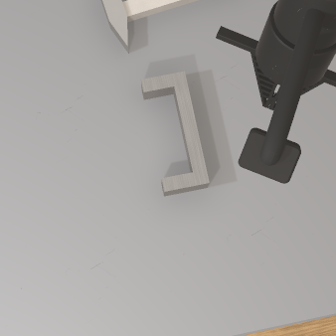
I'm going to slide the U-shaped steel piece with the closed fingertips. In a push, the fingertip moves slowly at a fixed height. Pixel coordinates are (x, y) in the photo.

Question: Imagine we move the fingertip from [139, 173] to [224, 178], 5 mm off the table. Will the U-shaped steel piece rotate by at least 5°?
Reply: Yes.

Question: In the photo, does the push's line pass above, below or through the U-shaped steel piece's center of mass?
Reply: Below it

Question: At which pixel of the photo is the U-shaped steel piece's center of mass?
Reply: [181, 132]

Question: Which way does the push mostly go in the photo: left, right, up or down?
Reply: right
